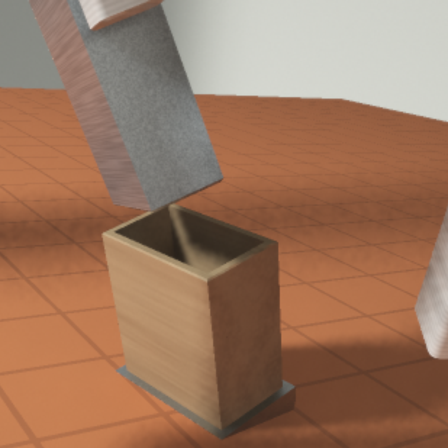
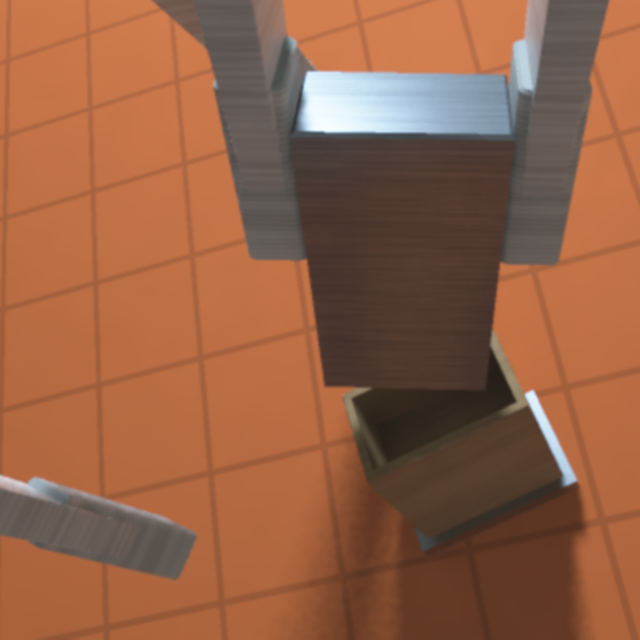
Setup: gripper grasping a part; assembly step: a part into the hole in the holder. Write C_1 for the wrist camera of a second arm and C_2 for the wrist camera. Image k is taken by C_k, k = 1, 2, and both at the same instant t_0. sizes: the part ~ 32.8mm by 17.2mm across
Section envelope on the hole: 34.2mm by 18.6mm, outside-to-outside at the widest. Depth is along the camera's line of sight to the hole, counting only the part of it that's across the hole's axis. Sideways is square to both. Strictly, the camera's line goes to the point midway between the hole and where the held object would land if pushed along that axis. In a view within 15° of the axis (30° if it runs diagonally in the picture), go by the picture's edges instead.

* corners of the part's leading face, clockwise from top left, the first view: [117, 205], [174, 180], [221, 181], [154, 212]

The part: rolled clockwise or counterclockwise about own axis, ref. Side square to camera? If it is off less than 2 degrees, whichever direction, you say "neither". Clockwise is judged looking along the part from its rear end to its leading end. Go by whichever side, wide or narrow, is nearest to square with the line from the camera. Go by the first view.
counterclockwise

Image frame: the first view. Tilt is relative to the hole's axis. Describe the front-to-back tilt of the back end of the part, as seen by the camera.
Leaning away from the camera
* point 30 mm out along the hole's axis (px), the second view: [383, 335]
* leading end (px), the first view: [165, 194]
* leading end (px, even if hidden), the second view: [406, 356]
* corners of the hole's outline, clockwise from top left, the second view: [351, 398], [485, 334], [517, 402], [372, 469]

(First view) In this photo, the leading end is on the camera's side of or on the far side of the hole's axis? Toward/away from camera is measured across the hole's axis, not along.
camera's side
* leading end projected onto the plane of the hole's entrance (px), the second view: [424, 382]
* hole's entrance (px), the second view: [430, 400]

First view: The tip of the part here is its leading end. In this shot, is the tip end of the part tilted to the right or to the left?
It's tilted to the right.

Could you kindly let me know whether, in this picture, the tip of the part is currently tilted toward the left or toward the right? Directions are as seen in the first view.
The tip is tilted toward the right.
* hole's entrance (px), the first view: [186, 236]

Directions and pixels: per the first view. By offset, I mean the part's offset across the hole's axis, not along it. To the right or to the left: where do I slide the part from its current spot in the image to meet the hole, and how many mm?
To the right, 3.8 mm
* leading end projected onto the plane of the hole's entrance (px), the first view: [171, 244]

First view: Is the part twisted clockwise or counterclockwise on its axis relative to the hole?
clockwise

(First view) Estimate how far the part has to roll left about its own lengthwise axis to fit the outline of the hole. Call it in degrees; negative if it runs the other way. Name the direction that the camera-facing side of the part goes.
-19
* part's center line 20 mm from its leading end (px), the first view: [131, 109]
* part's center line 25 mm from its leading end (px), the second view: [405, 275]
